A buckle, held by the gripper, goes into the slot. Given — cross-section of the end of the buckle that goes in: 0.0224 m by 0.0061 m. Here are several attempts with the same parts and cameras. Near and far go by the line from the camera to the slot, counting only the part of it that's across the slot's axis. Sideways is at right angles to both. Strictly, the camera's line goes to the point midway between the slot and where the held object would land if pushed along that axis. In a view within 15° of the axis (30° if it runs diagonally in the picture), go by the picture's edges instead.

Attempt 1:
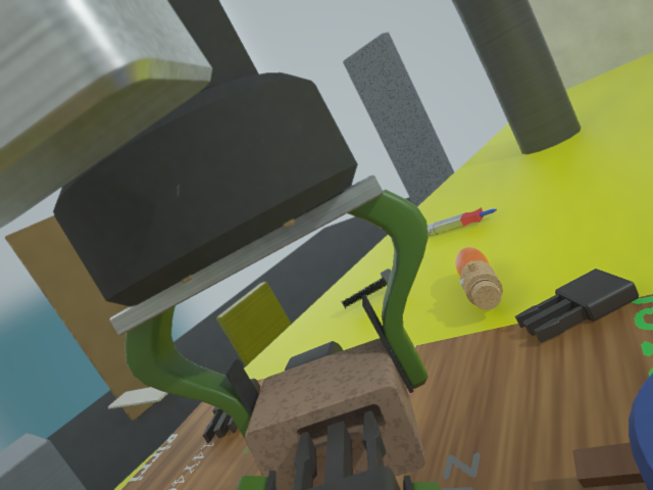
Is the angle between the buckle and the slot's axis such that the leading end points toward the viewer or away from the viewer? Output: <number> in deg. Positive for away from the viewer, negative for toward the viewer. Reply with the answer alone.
0
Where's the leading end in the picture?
(339, 432)
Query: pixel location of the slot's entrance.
(340, 428)
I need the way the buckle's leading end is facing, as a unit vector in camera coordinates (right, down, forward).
[0.04, -0.22, 0.98]

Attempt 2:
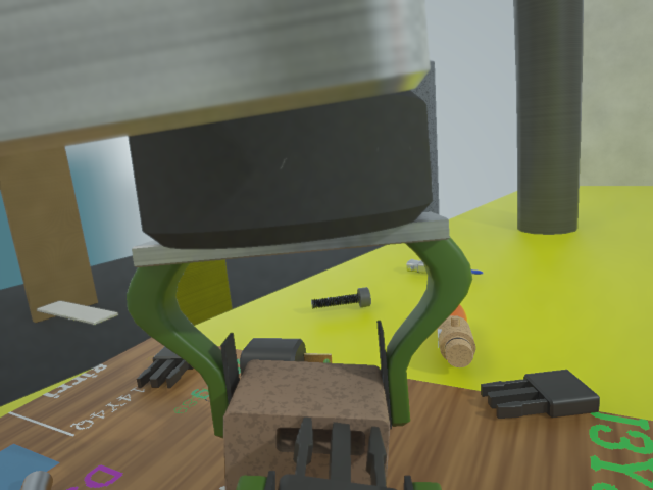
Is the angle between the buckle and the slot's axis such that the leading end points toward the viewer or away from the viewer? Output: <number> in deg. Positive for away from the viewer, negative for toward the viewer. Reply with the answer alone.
0
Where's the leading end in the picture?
(340, 431)
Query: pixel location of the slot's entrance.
(320, 441)
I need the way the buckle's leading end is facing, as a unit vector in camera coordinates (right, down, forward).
[0.04, -0.22, 0.98]

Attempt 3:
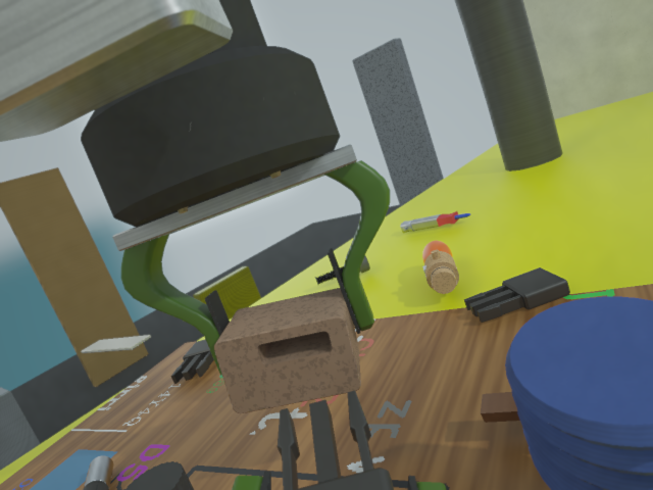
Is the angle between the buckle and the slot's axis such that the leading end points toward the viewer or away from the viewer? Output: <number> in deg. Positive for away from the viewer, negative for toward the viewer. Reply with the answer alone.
-15
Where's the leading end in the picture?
(320, 408)
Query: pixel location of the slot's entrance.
(294, 348)
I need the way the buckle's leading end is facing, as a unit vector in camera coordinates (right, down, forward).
[-0.12, -0.49, 0.86]

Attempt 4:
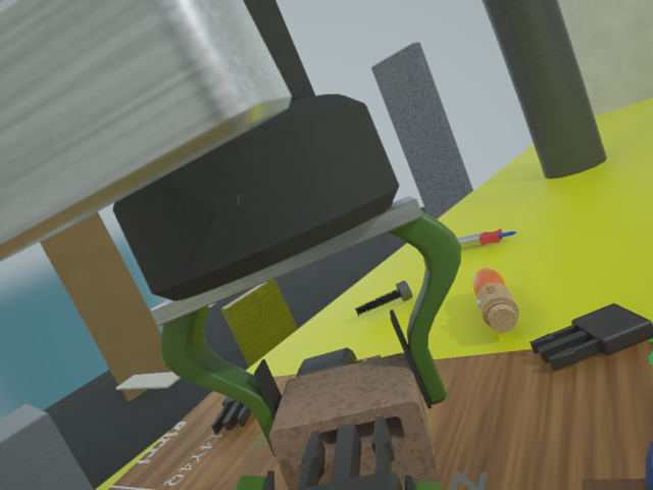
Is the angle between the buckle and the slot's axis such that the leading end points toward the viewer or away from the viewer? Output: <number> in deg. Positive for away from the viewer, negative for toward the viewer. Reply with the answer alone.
0
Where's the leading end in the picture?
(350, 433)
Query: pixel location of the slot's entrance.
(361, 436)
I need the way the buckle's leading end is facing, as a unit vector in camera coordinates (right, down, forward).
[0.12, -0.20, 0.97]

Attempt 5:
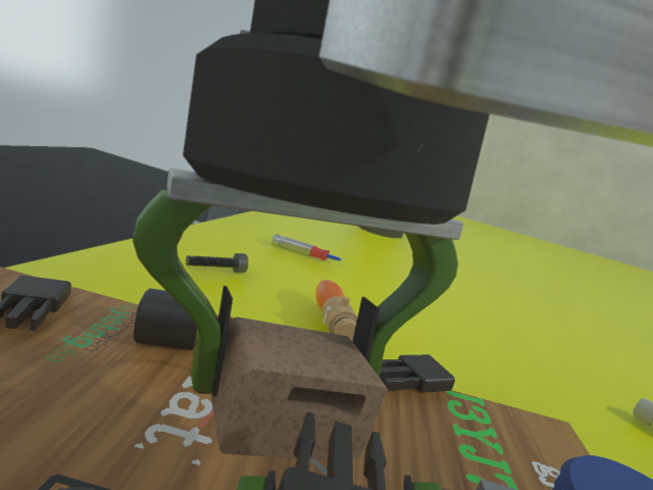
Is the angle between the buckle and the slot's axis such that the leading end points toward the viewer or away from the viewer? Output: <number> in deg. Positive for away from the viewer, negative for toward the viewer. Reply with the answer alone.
14
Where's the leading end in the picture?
(340, 431)
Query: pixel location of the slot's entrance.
(326, 402)
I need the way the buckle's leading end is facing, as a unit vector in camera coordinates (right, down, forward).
[0.04, -0.22, 0.98]

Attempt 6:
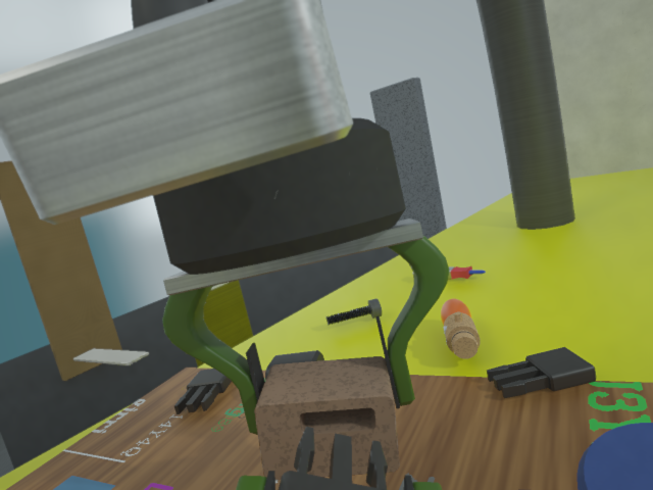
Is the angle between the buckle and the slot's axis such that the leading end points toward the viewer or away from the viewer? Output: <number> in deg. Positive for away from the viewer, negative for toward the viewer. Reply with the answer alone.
5
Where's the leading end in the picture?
(341, 444)
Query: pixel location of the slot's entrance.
(337, 421)
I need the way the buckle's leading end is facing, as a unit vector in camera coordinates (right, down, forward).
[0.05, -0.08, 1.00]

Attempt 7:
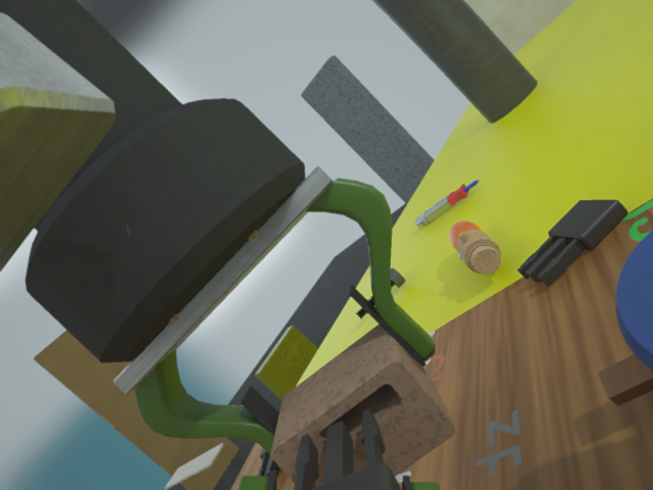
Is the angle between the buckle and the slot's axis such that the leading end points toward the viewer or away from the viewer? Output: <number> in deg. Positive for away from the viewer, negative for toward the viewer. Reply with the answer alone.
-3
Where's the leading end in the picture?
(340, 431)
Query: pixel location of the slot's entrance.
(360, 418)
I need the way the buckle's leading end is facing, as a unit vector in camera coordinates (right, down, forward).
[0.04, -0.22, 0.98]

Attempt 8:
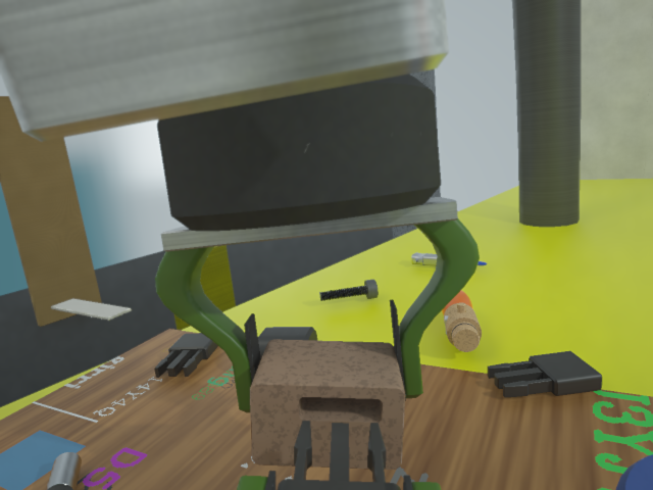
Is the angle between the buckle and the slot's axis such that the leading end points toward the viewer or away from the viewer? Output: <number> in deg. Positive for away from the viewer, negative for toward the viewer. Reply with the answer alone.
0
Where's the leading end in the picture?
(340, 431)
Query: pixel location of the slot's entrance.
(340, 409)
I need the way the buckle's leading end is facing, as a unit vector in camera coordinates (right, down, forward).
[0.04, -0.22, 0.98]
